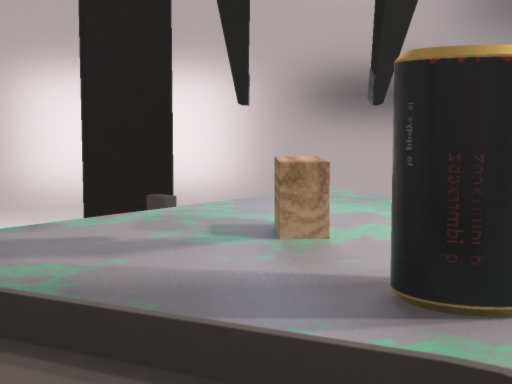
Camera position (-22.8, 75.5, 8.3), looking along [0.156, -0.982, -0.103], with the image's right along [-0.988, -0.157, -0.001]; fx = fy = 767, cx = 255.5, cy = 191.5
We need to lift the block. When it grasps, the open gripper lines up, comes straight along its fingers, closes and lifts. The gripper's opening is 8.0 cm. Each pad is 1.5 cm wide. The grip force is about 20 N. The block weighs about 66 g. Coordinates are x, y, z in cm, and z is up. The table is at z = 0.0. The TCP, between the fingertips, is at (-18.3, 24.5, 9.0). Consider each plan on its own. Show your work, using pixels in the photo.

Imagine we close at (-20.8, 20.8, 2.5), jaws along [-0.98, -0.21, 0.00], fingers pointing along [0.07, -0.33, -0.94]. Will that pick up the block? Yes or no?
Open fingertips: (292, 195) and (404, 194)
Their height above the table: 2.5 cm
Way in: a finger hits the block at (294, 160).
Answer: No

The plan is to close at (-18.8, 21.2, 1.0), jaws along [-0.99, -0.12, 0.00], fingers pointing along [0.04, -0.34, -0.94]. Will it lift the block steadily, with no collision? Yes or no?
Open fingertips: (263, 215) and (375, 216)
Their height above the table: 1.0 cm
Way in: clear.
The fingers overlap it by 4.6 cm from their tips.
Width at the pads: 3.3 cm
Once gripped, the pads press on it head-on.
Weight: about 66 g
Center of mass: (300, 195)
The pads can hold that.
Answer: Yes

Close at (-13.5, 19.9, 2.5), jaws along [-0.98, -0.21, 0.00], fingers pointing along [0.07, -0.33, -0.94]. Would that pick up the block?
Open fingertips: (195, 193) and (303, 192)
Their height above the table: 2.5 cm
Way in: a finger hits the block at (307, 158).
Answer: No

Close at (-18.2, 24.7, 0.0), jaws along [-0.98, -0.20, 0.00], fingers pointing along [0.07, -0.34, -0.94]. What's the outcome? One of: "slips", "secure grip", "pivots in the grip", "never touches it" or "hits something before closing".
Open fingertips: (246, 238) and (365, 237)
Their height above the table: 0.0 cm
Way in: a finger hits the table at (245, 240).
Answer: hits something before closing
